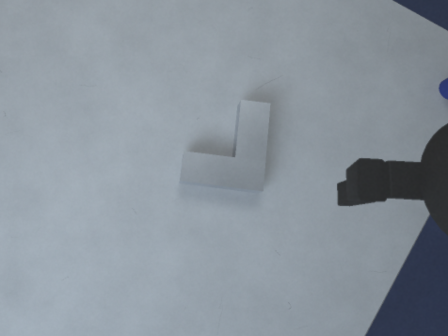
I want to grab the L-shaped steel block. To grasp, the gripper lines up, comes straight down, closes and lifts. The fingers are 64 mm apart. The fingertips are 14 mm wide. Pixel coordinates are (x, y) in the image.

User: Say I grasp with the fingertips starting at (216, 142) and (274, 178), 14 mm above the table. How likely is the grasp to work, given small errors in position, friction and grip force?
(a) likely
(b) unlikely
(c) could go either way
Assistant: c
